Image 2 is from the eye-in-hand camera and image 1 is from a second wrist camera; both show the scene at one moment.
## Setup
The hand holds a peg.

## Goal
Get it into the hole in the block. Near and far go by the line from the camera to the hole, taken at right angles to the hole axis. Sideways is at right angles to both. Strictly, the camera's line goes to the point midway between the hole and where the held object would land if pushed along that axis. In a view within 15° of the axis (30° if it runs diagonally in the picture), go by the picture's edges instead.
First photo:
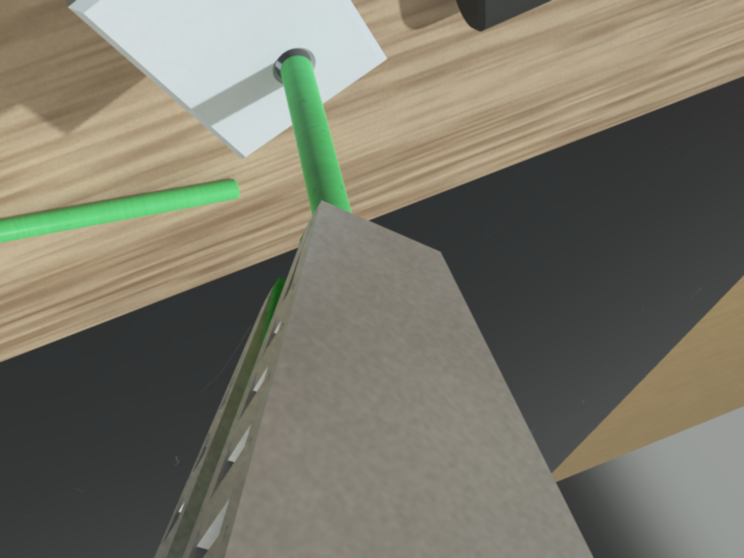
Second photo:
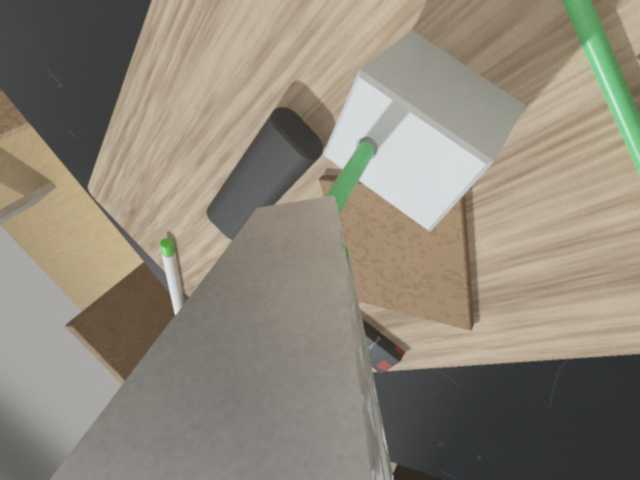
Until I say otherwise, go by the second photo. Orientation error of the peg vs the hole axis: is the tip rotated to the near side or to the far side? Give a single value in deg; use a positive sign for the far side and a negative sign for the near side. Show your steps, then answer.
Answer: Tip at (366, 149)
20 mm back along its center line: (344, 185)
If it were straight, that would be at (331, 185)
The difference has a component of 8.5 px to the near side
At about 2.72 px/mm, that's 8.5 / 2.72 = 3.1 mm
Its tail end leans asin(3.1 / 20) = 9° that way, so its tip points to the far side
Final answer: 9

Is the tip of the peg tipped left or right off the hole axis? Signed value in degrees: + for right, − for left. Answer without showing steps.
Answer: -7

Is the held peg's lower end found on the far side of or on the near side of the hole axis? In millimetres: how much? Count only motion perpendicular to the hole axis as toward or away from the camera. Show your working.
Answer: The second photo: tip at (366, 149), hole at (366, 147)
The first photo: tip at (296, 67), hole at (294, 66)
Let g be the gap along the axis, d the offset away from the second photo's camera, and s the offset to the right in the second photo
s ≈ 0.2 mm
In the second photo it looks 0.5 mm out along the axis: 0.63 g + 0.77 d = 0.5
In the first photo it looks 0.2 mm across the axis (right is positive): 1.0 d + 0.06 s = 0.2
Solving: g = 0.6 mm, d = 0.2 mm
Final answer: 0.2 mm to the far side
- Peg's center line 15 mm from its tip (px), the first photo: (310, 127)
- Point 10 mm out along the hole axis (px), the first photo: (315, 107)
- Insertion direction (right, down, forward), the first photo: [-0.38, -0.79, 0.49]
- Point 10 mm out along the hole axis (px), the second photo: (350, 164)
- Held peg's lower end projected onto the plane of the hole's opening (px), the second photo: (367, 148)
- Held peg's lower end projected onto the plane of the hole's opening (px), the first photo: (295, 65)
